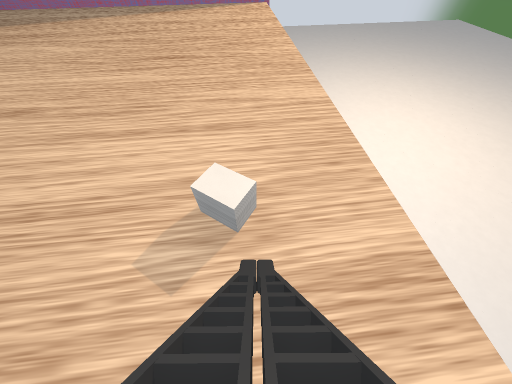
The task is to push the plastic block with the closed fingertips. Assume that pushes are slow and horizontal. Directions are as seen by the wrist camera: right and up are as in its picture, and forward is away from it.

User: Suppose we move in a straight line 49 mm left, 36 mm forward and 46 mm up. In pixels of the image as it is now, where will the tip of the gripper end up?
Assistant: [197, 194]

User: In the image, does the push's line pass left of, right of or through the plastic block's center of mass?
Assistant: Left of it

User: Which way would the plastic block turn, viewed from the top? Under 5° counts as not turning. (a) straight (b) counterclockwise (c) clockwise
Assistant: c
